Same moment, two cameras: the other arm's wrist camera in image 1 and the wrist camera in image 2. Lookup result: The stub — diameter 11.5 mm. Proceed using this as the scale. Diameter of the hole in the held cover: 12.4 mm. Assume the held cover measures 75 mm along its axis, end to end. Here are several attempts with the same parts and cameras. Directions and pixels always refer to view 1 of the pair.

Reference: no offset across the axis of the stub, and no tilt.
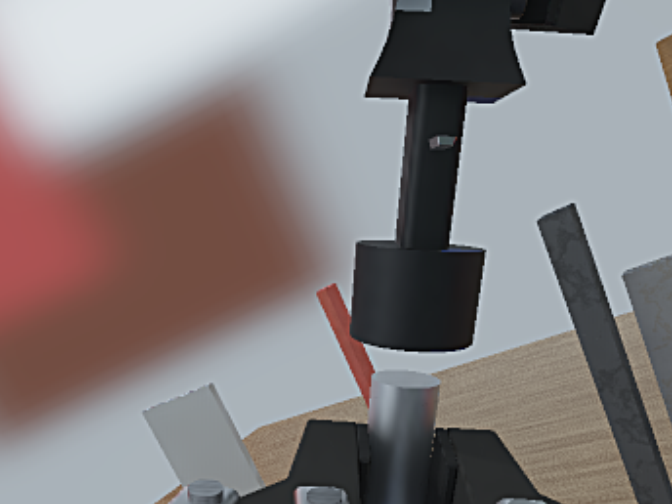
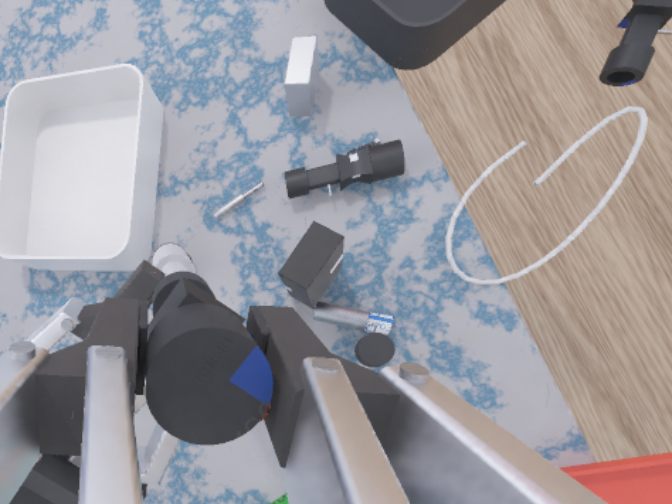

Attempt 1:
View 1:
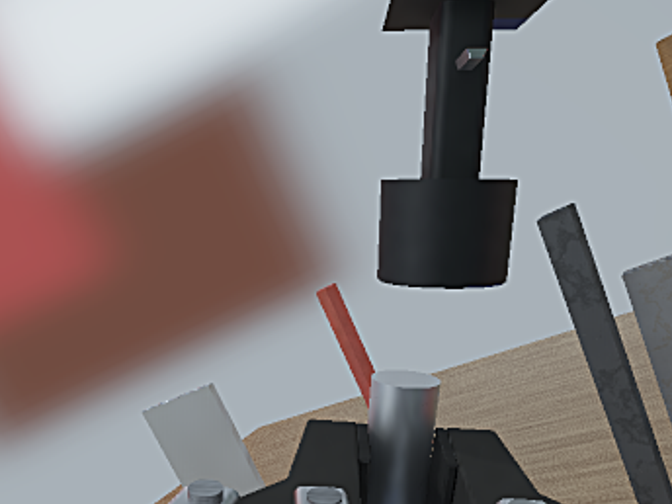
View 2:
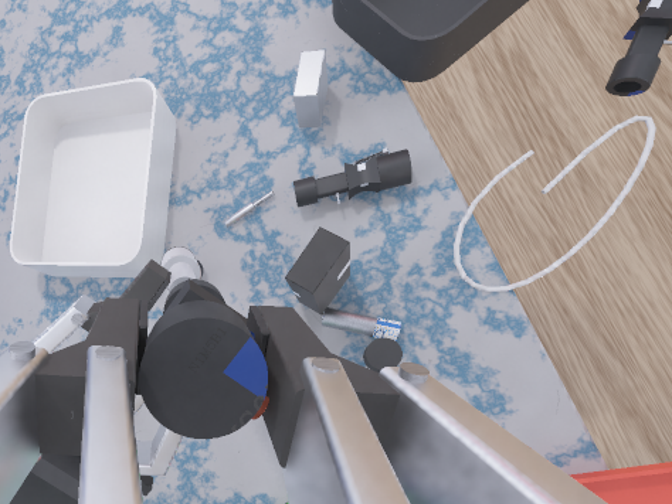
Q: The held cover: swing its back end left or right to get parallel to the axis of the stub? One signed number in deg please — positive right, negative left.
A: 2.8

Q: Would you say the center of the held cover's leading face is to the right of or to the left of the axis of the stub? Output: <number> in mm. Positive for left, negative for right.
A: -4

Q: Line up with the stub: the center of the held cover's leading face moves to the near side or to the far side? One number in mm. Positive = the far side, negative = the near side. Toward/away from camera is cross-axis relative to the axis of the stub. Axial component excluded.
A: 0

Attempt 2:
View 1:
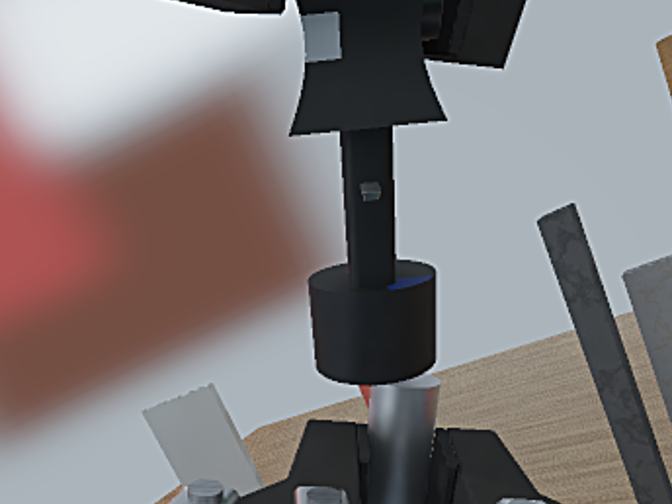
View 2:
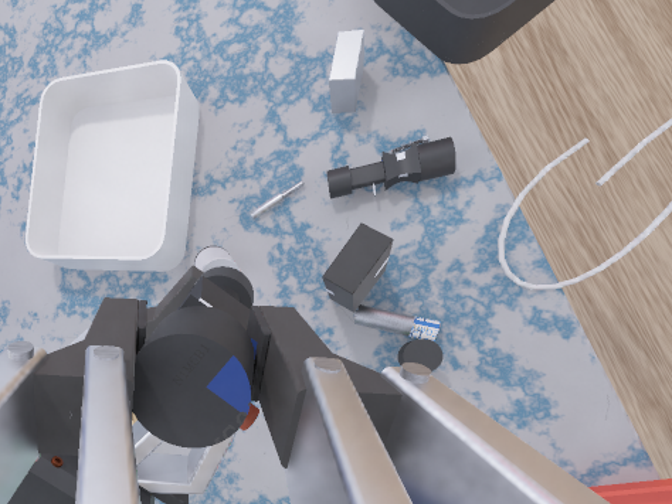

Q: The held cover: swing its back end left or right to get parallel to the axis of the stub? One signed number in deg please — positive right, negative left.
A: 7.0

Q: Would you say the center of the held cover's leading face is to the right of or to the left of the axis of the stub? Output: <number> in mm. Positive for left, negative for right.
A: 5

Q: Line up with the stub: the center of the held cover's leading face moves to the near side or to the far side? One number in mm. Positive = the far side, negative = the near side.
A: 0
